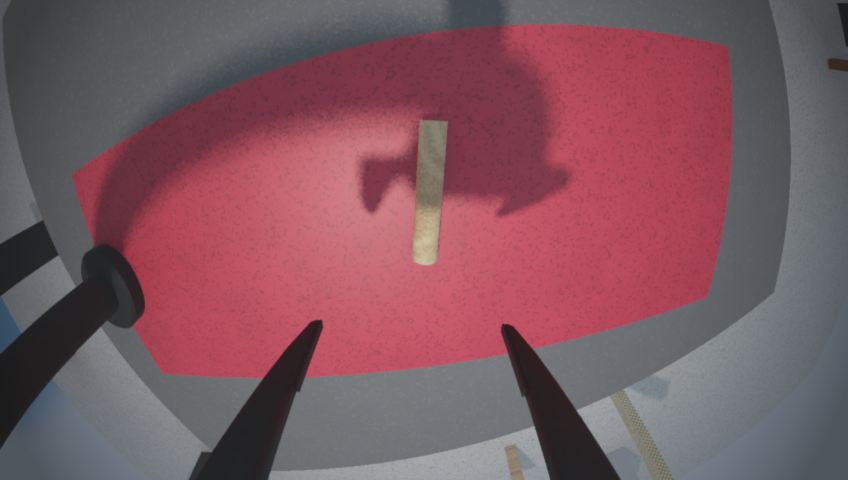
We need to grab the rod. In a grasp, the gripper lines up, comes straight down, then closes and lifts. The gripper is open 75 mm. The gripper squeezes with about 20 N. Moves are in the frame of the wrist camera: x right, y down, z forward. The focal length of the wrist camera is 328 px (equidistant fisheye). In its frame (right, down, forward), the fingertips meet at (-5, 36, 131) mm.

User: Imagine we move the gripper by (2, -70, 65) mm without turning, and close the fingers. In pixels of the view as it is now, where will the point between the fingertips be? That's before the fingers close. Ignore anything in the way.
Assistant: (419, 183)

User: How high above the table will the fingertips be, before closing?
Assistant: 7 mm

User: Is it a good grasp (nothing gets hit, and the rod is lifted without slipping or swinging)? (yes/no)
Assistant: yes

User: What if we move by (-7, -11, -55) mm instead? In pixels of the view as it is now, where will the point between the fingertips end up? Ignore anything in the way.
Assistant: (374, 341)

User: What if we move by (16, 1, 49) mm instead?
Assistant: (442, 306)

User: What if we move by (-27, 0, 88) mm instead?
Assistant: (377, 292)

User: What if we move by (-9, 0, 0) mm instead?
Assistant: (389, 327)
